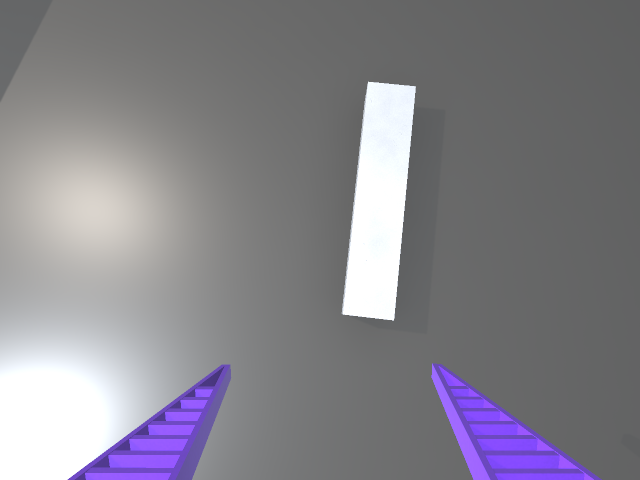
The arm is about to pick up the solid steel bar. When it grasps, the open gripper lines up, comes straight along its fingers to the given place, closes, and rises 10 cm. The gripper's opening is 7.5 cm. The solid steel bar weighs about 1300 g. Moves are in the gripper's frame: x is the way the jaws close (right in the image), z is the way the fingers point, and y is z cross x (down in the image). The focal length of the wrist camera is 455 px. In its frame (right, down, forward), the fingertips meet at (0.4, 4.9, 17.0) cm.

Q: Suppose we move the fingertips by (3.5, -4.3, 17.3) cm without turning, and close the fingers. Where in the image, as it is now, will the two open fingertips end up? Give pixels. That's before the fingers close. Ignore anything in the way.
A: (325, 199) and (429, 198)

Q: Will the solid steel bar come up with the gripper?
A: Yes.
